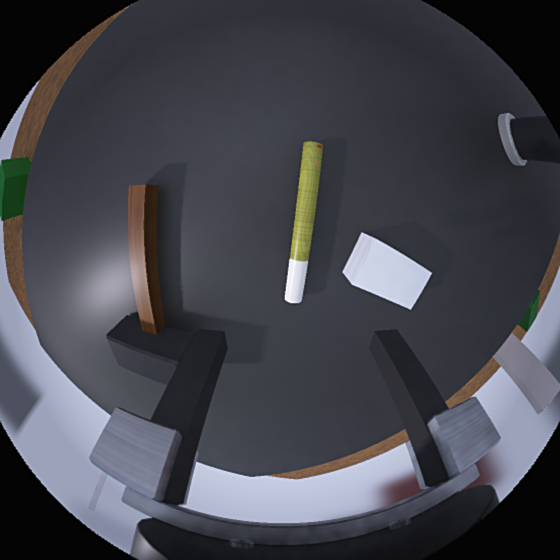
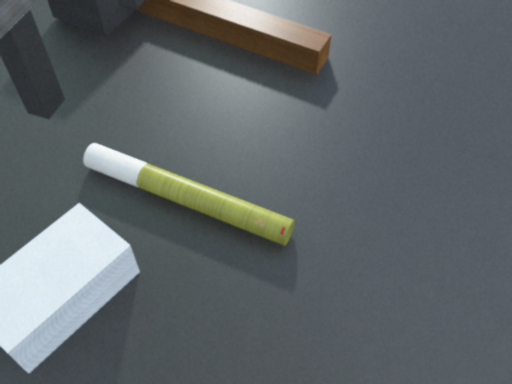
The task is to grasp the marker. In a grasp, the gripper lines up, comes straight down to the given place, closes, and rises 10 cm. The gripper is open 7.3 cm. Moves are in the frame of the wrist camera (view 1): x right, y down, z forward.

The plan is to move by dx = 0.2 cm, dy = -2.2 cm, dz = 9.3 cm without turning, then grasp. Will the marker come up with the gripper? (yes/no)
yes

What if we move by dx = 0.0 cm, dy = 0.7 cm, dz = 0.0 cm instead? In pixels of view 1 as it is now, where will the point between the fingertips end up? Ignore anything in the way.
(301, 353)

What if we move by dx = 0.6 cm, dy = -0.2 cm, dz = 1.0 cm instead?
(310, 331)

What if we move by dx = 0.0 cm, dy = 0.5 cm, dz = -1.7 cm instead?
(305, 365)

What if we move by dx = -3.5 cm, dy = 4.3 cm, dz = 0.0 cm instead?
(235, 409)
